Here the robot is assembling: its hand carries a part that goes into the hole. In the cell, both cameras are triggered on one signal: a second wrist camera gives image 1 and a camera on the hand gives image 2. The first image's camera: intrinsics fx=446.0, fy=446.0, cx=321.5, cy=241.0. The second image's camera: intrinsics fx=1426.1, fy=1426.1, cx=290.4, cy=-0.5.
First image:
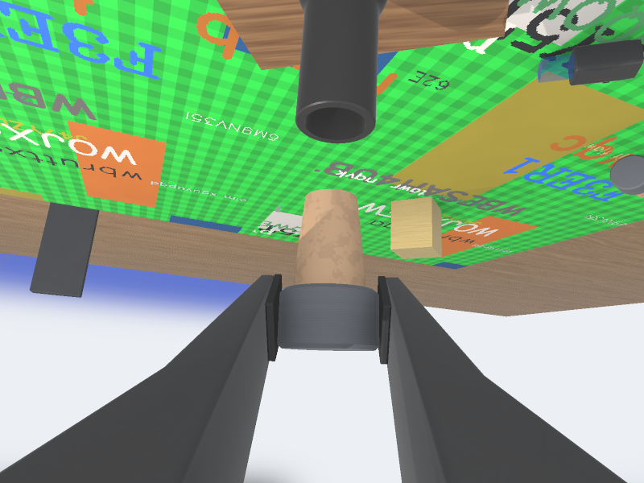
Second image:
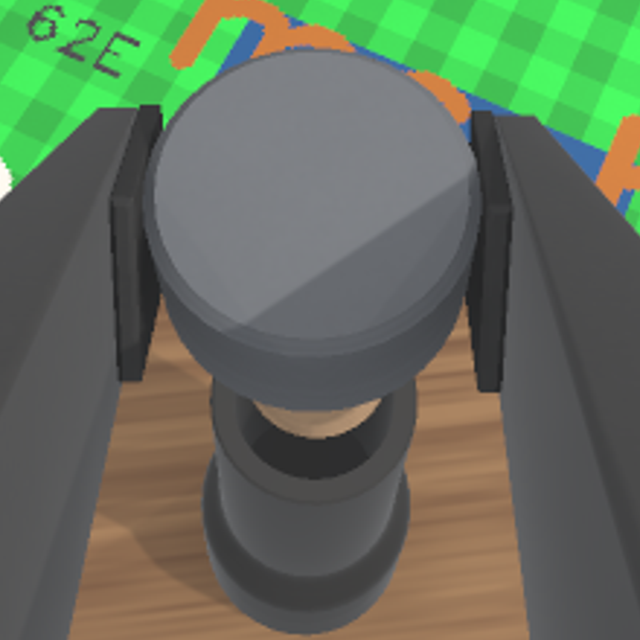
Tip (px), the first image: [331, 198]
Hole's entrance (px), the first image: [335, 124]
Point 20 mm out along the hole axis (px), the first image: [331, 185]
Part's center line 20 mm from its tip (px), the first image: [329, 268]
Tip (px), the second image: [316, 365]
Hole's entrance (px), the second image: [314, 397]
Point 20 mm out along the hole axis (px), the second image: [318, 340]
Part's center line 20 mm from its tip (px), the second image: [314, 290]
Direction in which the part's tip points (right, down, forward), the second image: [0.02, 0.55, 0.84]
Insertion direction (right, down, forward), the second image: [-0.01, 0.54, 0.84]
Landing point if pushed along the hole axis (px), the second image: [310, 437]
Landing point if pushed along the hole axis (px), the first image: [336, 116]

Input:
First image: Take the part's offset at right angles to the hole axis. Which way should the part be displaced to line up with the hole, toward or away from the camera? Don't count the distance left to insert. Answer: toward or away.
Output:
away

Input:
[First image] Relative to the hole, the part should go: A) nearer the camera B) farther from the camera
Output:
B

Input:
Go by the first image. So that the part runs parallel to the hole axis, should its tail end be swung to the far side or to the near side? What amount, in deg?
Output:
1 deg to the near side

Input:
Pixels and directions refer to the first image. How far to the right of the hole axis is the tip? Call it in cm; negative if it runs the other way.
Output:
0.01

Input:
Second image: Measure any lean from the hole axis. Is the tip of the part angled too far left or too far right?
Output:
Too far right

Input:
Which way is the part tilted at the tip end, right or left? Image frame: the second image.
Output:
Right
